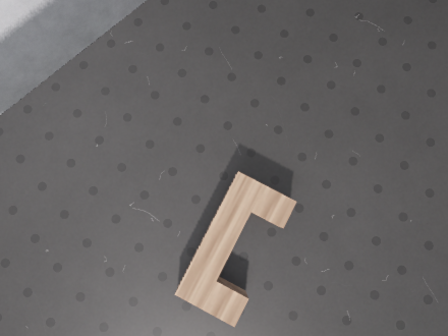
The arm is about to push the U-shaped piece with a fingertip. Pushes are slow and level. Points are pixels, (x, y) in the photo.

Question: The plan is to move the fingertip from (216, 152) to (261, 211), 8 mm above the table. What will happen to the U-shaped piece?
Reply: It slides, and turns clockwise by about 35° (seen from above).
